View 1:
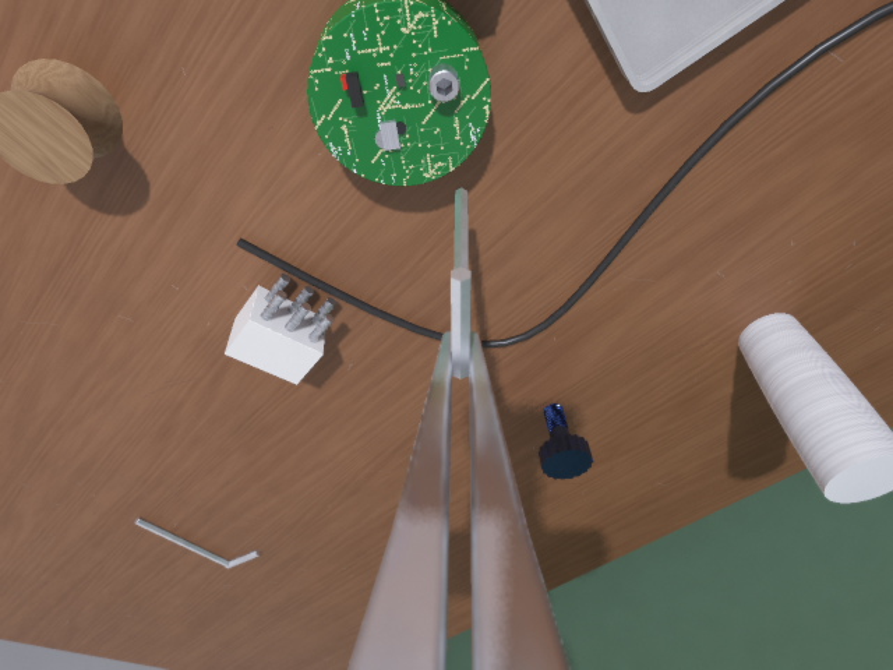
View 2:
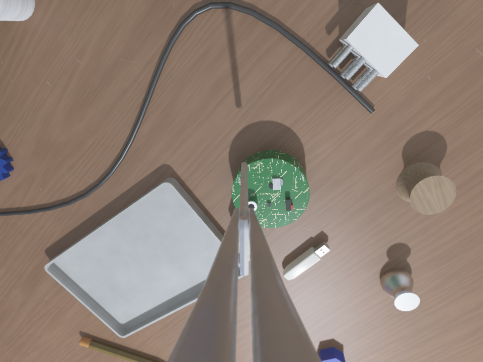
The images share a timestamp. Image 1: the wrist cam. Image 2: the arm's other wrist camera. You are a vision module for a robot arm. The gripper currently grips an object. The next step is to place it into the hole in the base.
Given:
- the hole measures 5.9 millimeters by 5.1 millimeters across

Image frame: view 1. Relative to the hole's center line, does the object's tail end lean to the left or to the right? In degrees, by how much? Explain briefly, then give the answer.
Leading end at (461, 193)
50 mm back along its center line: (461, 280)
If it were straight, that would be at (475, 276)
The difference has a component of 15.1 px to the left
At about 3.33 px/mm, that's 15.1 / 3.33 = 4.5 mm
Its tail end leans asin(4.5 / 50) = 5° that way, so its leading end points to the right
So: left, 5°

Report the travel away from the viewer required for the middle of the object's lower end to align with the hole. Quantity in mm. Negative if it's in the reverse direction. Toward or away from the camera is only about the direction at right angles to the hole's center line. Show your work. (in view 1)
View 1: leading end at (461, 193), hole at (444, 87)
View 2: leading end at (244, 164), hole at (251, 206)
Let g be the gap along the axis, d the offset away from view 1's camera, and s the offset to the right in view 1
s ≈ -0.5 mm
In view 1 it looks 36.1 mm out along the axis: 0.34 g + 0.94 d = 36.1
In view 2 it looks -29.8 mm out along the axis: 0.47 g - 0.85 d + 0.24 s = -29.8
Solving: g = 3.8 mm, d = 37.0 mm
So: -37.0

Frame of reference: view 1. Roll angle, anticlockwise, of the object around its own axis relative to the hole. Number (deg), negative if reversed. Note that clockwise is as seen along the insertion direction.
-6
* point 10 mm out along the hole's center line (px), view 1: (446, 98)
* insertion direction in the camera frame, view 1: [-0.07, -0.68, 0.73]
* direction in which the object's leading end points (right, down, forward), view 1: [0.02, -0.70, 0.72]
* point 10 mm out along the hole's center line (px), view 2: (250, 212)
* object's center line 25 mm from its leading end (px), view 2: (244, 177)
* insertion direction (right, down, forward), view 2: [0.09, -0.40, 0.91]
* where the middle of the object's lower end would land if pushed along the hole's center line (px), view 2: (244, 163)
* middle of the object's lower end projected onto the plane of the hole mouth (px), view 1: (460, 188)

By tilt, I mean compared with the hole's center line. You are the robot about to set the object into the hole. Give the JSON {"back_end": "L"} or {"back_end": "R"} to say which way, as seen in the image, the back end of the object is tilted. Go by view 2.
{"back_end": "R"}

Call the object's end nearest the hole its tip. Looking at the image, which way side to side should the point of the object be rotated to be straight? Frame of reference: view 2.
Right
